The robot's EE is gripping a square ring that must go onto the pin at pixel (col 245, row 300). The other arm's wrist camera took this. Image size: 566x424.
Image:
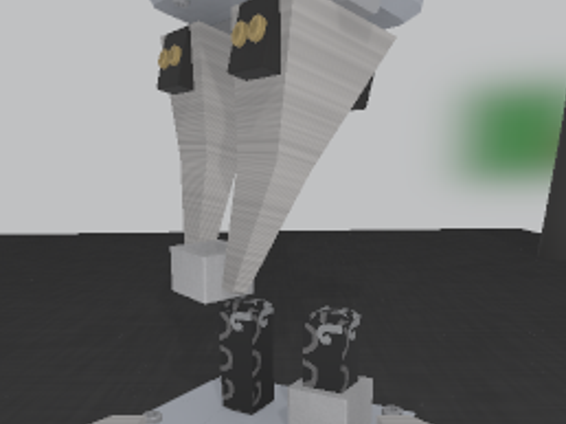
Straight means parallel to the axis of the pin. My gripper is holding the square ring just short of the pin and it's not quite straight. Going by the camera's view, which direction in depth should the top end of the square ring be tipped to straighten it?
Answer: Away from the camera

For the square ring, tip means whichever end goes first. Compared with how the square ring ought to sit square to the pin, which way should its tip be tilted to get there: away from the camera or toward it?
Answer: Toward it

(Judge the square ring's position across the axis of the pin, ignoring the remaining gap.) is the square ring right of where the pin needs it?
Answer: no

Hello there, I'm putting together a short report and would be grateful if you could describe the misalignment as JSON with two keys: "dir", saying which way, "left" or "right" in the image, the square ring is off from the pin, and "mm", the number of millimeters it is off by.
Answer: {"dir": "left", "mm": 9.8}

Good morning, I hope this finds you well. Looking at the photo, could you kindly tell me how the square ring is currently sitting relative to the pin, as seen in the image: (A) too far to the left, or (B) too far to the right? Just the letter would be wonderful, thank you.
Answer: A
